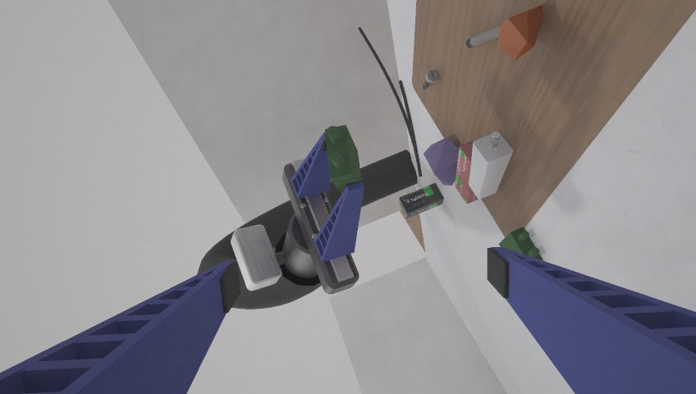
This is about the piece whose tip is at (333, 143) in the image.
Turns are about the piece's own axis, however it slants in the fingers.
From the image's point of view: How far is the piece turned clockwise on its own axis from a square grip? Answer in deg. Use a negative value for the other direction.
16
